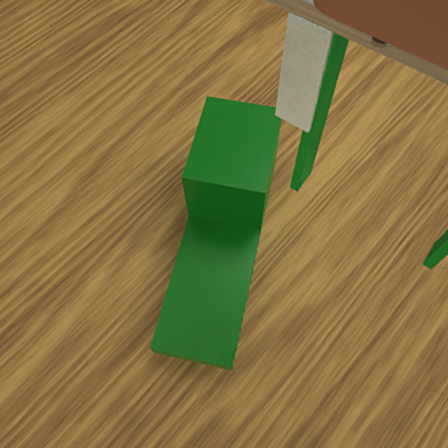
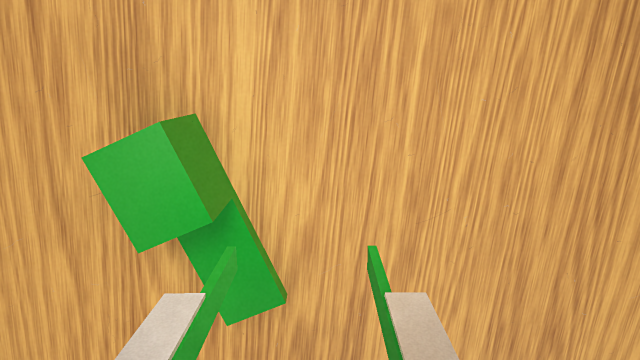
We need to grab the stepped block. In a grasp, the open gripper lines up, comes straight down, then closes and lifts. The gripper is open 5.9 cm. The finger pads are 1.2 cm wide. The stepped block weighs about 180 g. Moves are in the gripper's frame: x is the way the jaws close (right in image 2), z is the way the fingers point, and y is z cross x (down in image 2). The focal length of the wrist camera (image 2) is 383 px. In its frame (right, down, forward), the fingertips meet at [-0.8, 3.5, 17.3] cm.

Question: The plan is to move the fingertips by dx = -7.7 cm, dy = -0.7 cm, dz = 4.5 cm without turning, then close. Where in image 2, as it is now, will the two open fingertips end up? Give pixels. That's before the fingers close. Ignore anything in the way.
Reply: [117, 212] and [221, 212]

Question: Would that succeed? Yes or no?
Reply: Yes

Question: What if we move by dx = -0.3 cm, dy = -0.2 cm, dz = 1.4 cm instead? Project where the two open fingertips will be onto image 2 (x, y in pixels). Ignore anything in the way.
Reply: [236, 240] and [357, 239]

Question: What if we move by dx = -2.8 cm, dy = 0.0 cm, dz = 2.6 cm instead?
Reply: [194, 236] and [308, 235]
